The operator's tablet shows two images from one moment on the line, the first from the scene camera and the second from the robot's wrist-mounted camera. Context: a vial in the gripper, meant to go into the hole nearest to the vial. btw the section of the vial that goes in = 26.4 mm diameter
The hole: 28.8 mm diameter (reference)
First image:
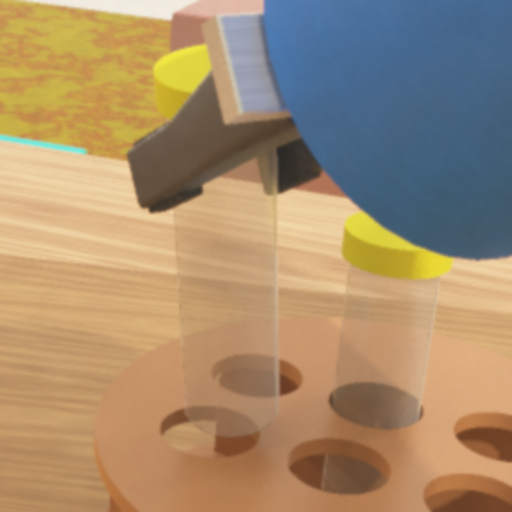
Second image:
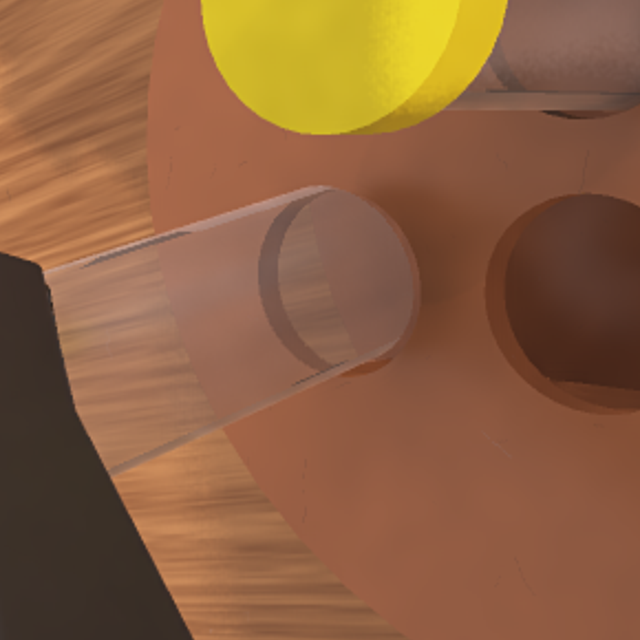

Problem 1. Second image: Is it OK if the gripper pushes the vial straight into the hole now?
No. Swing the vial's tail end 9.2° toward the top of the picture and 4.1° toward the viewer, pivoting on its tip. Shift the vial 2 mm toward the bottom of the picture and 6 mm away from the viewer. Then slide it straight in.

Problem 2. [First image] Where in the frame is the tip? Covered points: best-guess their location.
[232, 409]

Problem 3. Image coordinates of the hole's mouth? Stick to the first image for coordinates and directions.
[210, 430]

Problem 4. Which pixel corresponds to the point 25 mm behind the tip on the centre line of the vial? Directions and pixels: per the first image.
[229, 336]

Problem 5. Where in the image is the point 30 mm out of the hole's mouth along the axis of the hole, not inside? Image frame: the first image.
[217, 336]

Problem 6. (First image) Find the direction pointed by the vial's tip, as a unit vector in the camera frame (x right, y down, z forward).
[0.03, 0.85, 0.53]

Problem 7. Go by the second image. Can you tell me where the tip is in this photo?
[336, 272]

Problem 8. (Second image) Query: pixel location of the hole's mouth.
[334, 282]

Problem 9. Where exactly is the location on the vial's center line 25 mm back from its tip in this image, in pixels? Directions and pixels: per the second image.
[223, 315]

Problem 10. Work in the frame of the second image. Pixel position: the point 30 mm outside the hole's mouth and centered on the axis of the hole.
[206, 299]

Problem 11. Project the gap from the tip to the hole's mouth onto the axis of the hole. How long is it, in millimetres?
7 mm

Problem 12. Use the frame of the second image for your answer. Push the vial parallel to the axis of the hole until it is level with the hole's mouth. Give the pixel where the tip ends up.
[364, 268]

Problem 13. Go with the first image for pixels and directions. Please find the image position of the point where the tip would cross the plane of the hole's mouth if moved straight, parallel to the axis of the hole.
[230, 431]
